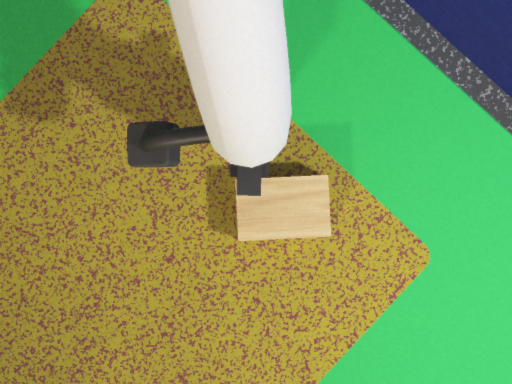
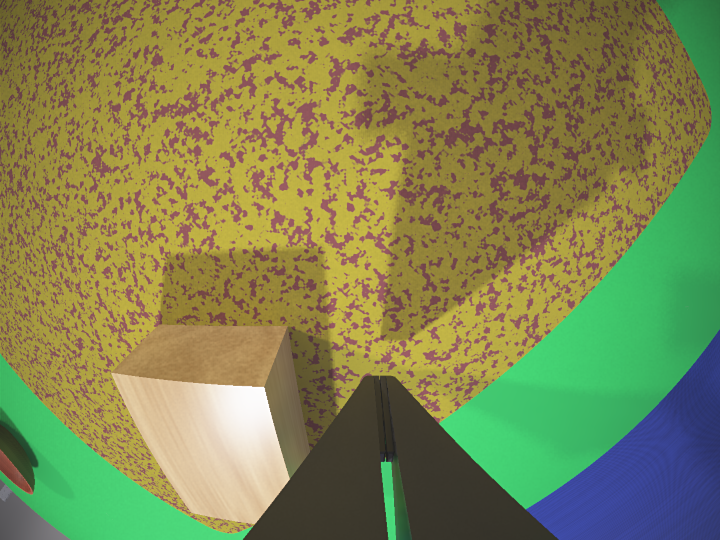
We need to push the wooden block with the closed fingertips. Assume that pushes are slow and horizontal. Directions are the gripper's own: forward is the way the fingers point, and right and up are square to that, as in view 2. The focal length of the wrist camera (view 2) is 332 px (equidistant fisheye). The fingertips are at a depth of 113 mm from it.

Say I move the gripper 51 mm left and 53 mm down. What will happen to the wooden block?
It slides, and turns clockwise by about 20° (seen from above).

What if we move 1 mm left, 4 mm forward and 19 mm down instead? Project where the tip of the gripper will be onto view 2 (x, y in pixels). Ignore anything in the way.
(372, 409)

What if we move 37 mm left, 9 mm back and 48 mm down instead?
(286, 473)

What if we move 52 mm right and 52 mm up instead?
(544, 243)
